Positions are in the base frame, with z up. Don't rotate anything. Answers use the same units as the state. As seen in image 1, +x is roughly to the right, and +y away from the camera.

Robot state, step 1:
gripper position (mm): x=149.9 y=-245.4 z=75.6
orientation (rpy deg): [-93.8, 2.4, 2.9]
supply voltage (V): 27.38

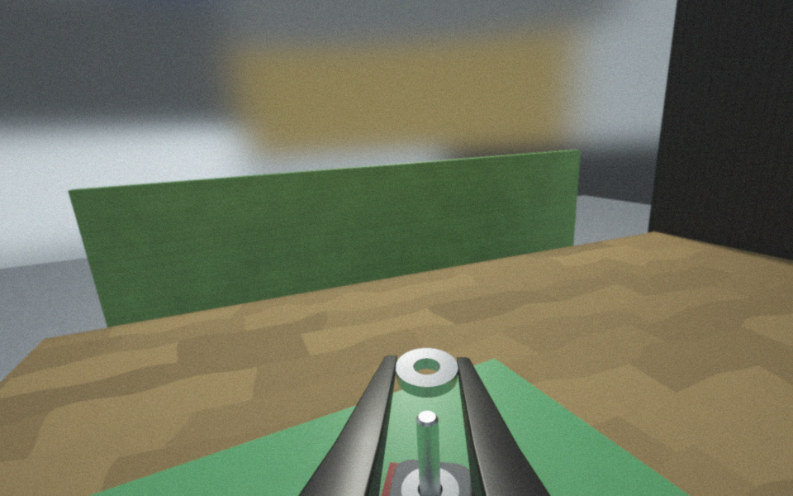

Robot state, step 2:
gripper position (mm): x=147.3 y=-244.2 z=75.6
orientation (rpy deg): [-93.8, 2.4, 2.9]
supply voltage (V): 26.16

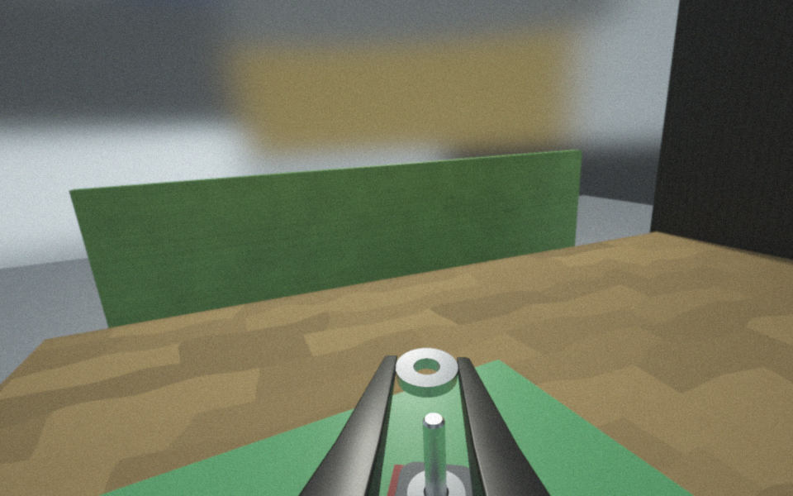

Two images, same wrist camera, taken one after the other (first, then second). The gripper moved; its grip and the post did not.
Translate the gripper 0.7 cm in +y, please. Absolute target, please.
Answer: x=147.3 y=-237.2 z=75.6
